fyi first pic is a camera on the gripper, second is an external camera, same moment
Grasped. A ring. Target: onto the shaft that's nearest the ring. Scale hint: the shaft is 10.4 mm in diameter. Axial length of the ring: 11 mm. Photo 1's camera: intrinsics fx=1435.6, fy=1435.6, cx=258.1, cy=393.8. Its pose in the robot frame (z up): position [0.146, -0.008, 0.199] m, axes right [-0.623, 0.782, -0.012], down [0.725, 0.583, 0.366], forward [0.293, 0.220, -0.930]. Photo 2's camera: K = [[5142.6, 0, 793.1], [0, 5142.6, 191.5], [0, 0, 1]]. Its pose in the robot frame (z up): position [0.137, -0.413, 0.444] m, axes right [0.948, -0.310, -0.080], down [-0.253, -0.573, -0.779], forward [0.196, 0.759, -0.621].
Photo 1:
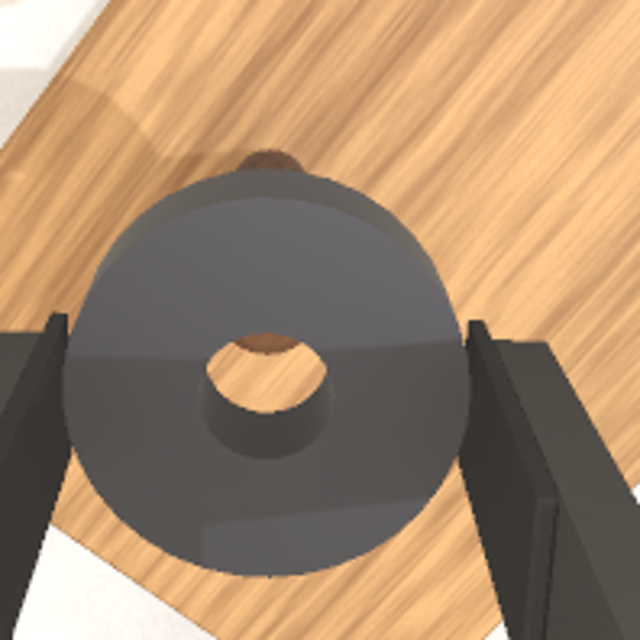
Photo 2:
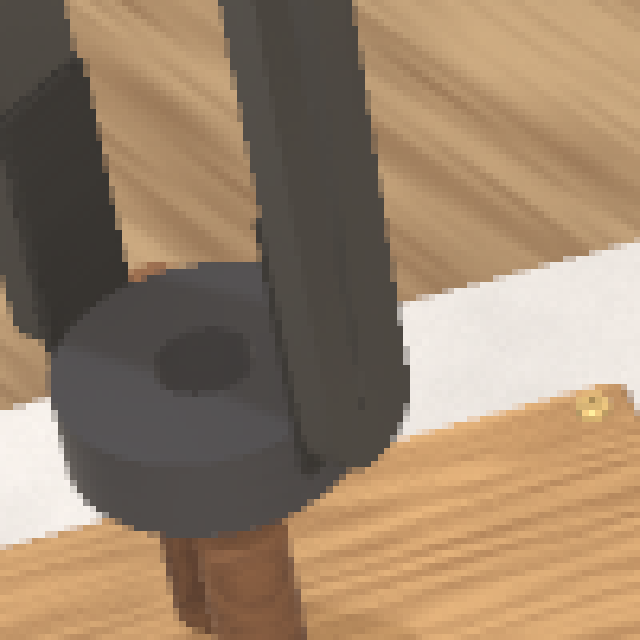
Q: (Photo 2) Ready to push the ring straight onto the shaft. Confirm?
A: Yes. It's lined up and straight, so guide it straight on.
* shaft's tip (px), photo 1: (267, 309)
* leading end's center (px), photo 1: (266, 354)
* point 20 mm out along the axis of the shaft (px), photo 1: (265, 381)
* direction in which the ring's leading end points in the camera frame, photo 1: [0.01, -0.37, 0.93]
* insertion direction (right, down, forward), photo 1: [0.01, -0.37, 0.93]
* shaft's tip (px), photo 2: (239, 527)
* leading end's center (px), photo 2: (218, 434)
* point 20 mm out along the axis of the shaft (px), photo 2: (212, 391)
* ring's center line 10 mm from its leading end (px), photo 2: (204, 365)
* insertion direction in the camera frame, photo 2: [0.08, 0.78, 0.62]
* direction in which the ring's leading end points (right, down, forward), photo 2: [0.08, 0.78, 0.62]
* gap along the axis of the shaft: 14.0 mm
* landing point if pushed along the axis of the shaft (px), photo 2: (237, 528)
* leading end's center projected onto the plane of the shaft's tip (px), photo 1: (267, 306)
